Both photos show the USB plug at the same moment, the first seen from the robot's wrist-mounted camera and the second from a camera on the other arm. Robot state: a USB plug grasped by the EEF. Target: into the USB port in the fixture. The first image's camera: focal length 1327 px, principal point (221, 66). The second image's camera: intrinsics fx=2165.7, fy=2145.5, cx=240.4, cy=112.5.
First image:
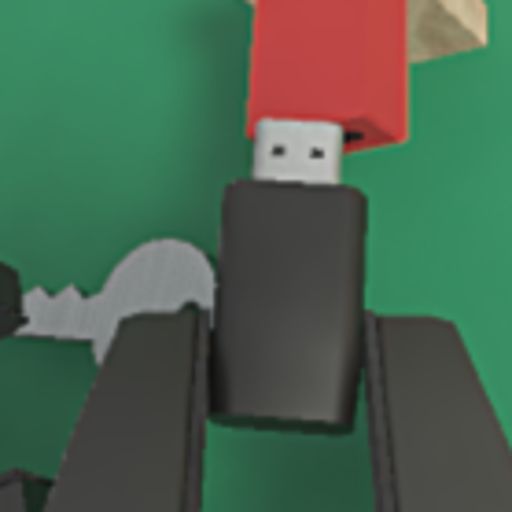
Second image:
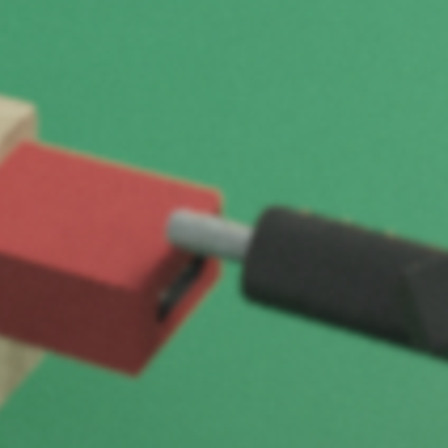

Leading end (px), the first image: (299, 125)
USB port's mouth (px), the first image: (325, 141)
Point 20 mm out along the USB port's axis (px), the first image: (317, 340)
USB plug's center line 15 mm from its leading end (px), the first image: (290, 275)
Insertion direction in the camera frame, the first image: [0.07, -0.89, 0.44]
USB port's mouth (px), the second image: (183, 284)
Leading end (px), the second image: (186, 229)
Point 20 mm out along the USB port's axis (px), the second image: (445, 359)
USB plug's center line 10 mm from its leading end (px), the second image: (315, 266)
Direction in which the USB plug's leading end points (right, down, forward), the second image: [-0.90, -0.24, 0.36]
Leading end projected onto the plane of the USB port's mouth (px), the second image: (183, 228)
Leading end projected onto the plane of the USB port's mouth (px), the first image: (299, 123)

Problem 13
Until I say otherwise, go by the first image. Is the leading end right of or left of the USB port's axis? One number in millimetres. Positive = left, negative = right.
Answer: 2.6

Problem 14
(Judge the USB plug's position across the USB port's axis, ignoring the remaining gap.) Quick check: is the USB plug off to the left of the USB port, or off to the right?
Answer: It's off to the left.

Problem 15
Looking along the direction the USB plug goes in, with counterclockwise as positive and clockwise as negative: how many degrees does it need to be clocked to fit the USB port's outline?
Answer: 35°

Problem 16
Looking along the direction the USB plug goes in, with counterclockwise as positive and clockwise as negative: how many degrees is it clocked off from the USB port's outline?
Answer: -35°

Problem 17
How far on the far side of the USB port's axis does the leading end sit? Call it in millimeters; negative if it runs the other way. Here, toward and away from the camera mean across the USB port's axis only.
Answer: -4.1

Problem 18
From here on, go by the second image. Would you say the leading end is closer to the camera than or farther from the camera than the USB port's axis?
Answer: Closer

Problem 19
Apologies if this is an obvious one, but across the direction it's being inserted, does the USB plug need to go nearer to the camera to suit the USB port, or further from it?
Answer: further
